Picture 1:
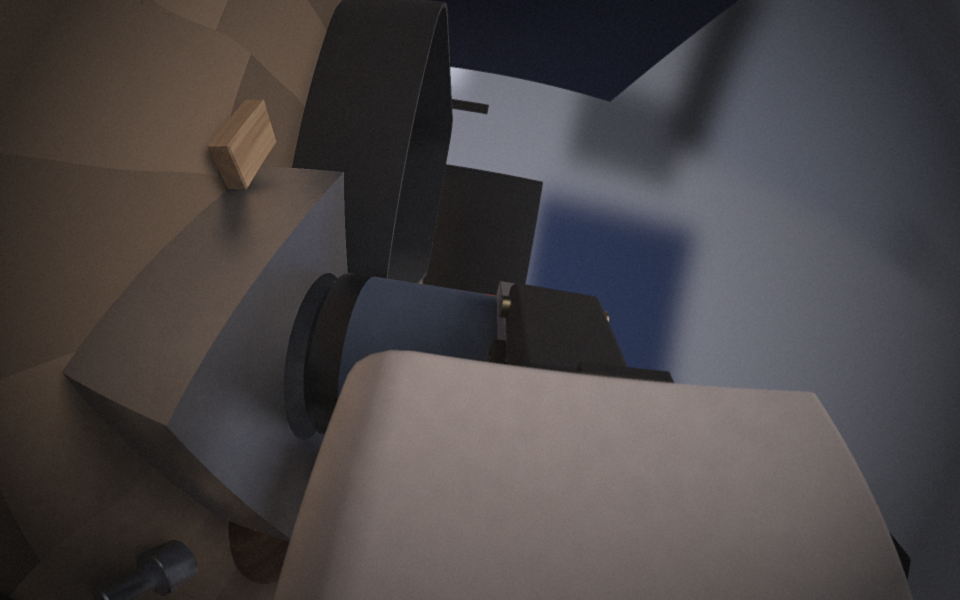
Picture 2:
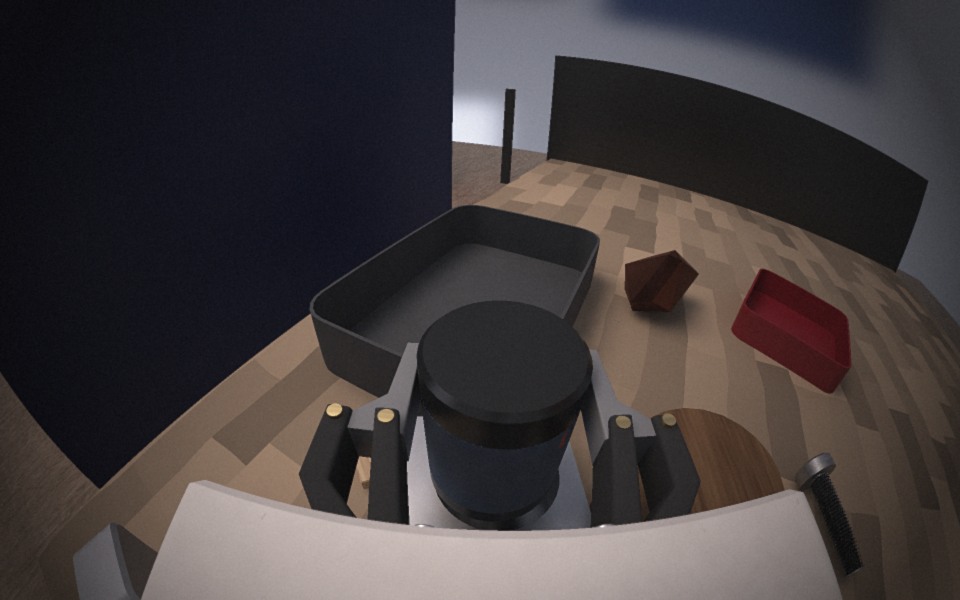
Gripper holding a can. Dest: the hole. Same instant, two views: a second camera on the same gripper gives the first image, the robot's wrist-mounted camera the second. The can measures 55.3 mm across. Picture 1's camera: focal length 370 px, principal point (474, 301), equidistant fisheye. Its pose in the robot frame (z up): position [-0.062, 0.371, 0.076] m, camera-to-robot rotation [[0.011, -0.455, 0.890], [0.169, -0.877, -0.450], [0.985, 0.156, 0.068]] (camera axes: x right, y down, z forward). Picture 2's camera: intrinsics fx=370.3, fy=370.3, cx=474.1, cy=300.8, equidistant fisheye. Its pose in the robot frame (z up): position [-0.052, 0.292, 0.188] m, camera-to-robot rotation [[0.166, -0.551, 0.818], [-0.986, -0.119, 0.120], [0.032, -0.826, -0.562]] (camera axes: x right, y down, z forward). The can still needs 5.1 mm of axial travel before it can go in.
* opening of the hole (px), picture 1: (319, 357)
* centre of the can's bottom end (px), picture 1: (332, 353)
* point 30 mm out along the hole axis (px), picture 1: (403, 372)
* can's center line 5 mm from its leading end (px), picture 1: (346, 356)
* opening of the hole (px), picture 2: (497, 473)
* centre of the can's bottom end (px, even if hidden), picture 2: (491, 467)
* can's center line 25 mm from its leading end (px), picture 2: (495, 436)
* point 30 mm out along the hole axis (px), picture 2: (502, 437)
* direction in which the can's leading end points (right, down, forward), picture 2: [-0.03, 0.82, 0.57]
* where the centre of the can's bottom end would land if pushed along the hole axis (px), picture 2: (491, 472)
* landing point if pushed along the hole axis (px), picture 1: (318, 350)
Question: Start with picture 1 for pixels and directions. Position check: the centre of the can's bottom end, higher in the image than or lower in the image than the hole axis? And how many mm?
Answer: 2.1 mm higher
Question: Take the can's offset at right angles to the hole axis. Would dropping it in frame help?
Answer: Yes
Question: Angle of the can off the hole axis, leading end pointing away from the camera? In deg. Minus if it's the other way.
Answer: 0
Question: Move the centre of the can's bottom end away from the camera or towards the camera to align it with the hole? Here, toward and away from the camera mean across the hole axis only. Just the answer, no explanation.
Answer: away
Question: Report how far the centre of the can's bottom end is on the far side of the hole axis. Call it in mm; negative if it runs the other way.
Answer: -1.8
